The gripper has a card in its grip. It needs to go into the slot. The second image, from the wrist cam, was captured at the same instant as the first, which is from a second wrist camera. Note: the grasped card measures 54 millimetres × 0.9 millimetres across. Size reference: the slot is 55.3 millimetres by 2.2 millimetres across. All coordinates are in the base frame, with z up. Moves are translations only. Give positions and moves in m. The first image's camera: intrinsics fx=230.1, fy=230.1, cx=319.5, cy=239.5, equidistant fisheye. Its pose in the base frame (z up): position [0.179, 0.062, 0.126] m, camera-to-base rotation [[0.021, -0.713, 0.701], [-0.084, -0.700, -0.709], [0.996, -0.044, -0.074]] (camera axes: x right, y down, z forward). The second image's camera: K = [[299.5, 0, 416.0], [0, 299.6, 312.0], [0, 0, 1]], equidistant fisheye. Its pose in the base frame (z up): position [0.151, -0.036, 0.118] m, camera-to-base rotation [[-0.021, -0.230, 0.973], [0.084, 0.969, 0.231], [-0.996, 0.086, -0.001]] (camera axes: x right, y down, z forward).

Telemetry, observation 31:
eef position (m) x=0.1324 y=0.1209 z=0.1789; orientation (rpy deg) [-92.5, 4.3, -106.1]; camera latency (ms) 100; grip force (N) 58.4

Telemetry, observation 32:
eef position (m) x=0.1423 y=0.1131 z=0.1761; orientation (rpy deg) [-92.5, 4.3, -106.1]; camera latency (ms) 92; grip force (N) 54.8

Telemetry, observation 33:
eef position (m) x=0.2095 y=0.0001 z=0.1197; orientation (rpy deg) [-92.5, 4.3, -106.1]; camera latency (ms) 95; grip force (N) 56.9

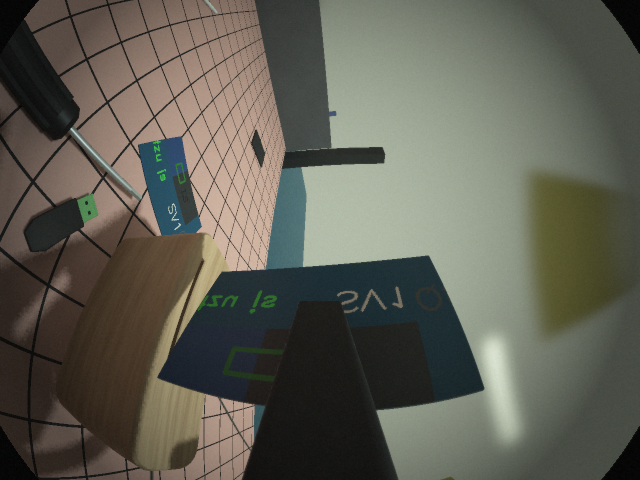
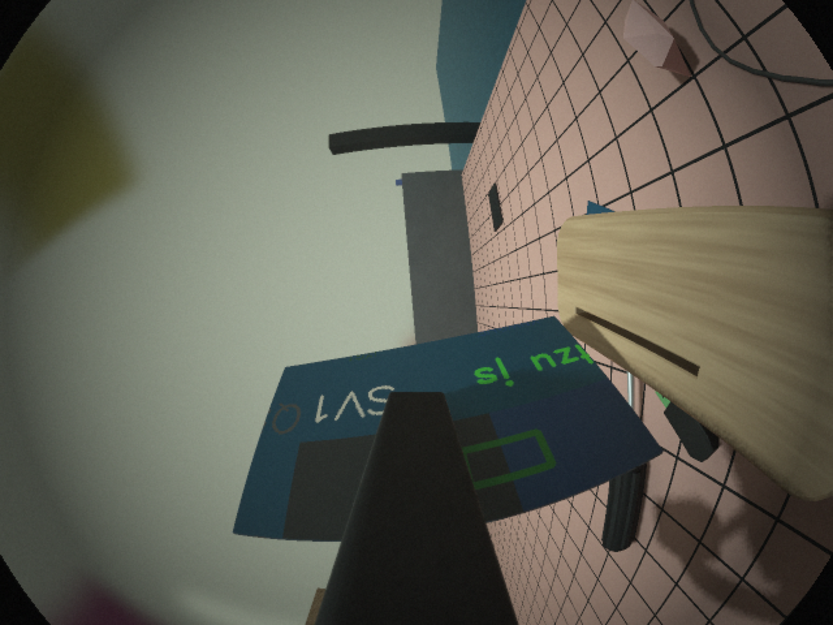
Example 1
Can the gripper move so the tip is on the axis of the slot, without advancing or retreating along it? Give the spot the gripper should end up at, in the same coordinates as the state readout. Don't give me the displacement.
x=0.2150 y=-0.0067 z=0.1197
